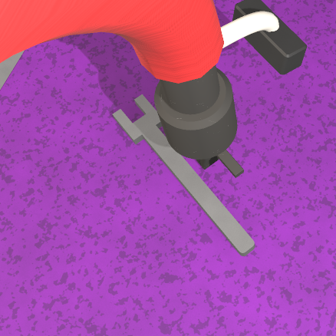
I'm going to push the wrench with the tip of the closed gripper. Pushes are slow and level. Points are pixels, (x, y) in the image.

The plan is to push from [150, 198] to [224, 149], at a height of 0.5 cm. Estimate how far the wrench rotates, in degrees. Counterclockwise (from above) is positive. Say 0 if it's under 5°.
27
